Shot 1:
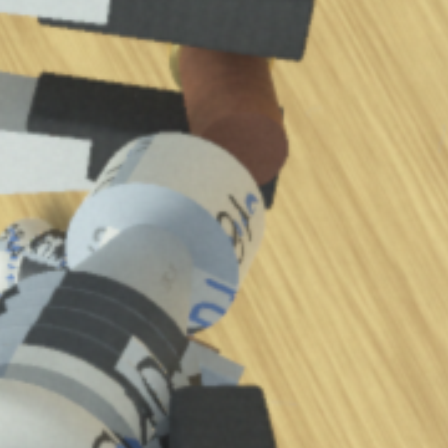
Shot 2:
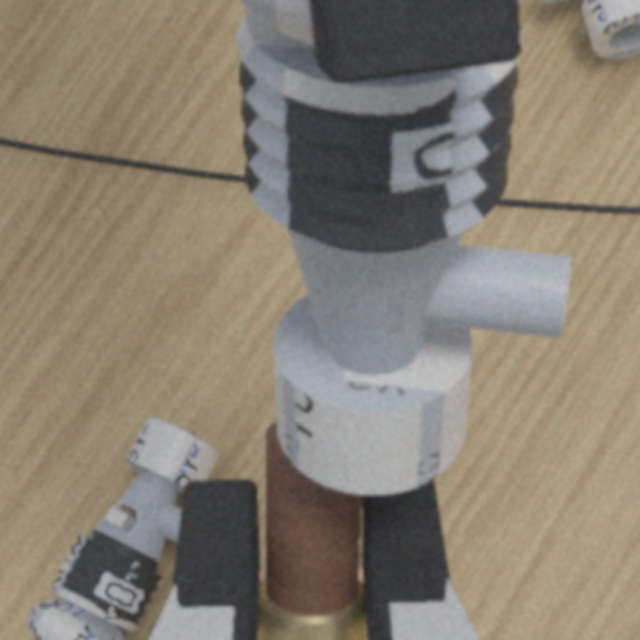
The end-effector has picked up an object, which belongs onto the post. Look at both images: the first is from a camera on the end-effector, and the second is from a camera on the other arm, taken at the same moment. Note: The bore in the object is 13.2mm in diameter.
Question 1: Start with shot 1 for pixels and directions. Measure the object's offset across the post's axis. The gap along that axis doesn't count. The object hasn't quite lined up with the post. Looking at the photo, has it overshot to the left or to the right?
It has overshot to the left.
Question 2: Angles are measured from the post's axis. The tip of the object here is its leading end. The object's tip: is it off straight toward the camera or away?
Away, by 9.1°.
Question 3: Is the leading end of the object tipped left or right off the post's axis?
right
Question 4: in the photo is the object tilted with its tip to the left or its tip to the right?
right
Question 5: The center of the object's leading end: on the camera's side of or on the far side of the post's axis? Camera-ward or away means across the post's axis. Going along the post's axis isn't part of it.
far side
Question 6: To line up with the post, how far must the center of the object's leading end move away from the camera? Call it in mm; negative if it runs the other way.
-4
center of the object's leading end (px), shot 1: (181, 208)
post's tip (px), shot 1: (242, 151)
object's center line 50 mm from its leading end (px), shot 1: (51, 438)
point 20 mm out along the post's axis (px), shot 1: (262, 245)
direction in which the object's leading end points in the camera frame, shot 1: [0.36, -0.52, 0.77]
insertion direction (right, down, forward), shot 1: [-0.01, -0.62, 0.79]
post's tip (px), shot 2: (314, 433)
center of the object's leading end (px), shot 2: (371, 425)
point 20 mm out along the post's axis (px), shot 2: (317, 280)
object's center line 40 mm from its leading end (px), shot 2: (376, 141)
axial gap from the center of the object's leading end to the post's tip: 4 mm
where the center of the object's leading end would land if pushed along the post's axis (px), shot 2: (370, 458)
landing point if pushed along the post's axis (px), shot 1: (178, 189)
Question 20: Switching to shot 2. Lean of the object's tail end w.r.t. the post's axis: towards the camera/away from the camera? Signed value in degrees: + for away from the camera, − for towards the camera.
-22.2
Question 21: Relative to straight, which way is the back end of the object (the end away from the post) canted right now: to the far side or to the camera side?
Camera side
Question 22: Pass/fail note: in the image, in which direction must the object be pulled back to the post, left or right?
Left
